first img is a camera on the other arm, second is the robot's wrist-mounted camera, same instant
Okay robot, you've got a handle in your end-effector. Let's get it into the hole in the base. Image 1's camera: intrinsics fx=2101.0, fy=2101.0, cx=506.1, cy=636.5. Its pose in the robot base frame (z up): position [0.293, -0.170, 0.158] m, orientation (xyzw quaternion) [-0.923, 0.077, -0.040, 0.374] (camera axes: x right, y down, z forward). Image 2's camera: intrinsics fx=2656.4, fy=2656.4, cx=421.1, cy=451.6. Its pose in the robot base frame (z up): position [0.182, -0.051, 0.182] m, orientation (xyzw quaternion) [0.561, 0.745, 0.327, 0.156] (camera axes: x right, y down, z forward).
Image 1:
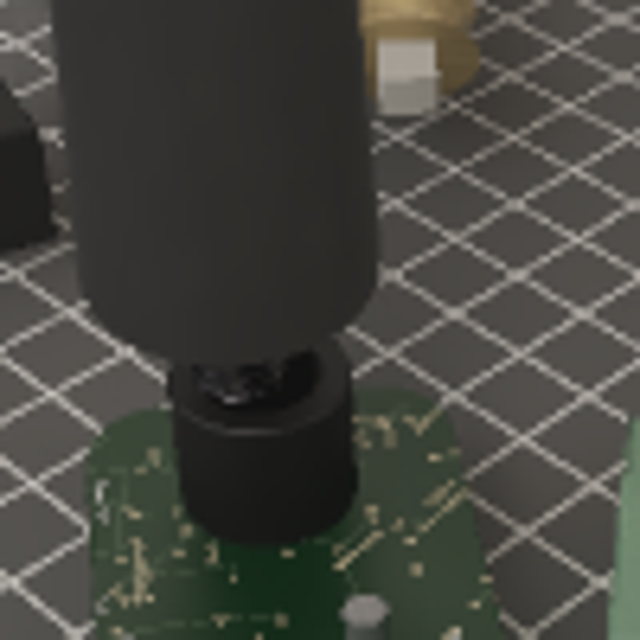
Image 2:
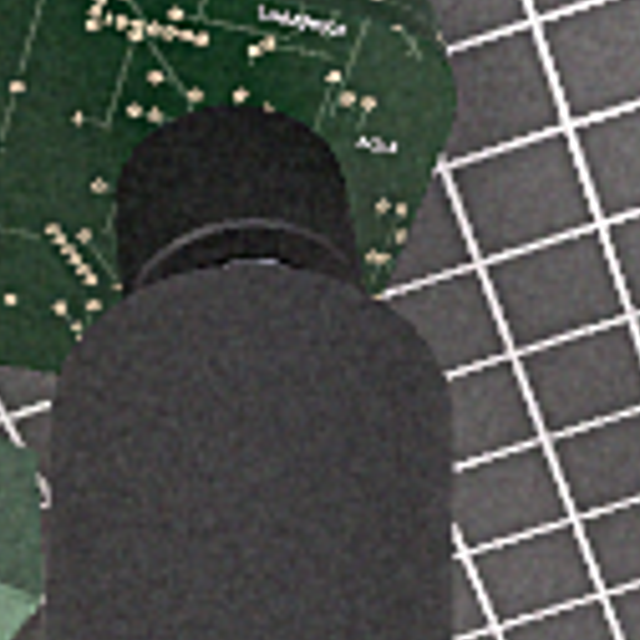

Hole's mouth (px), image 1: (259, 372)
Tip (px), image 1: (239, 369)
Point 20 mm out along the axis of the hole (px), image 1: (244, 204)
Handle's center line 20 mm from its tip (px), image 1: (225, 213)
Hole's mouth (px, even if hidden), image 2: (246, 321)
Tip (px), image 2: (255, 306)
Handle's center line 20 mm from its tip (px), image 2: (252, 479)
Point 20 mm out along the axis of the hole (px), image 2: (271, 499)
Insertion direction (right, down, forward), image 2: [-0.13, -0.66, 0.74]
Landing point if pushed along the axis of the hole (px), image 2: (254, 301)
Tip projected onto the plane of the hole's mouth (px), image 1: (240, 374)
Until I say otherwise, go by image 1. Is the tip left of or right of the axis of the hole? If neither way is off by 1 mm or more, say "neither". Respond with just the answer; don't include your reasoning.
Left
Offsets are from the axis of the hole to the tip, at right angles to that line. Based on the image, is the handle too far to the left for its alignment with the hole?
Yes
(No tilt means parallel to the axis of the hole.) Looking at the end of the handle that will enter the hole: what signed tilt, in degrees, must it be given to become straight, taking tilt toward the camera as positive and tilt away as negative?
6°
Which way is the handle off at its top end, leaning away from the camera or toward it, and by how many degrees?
Toward the camera, 6°
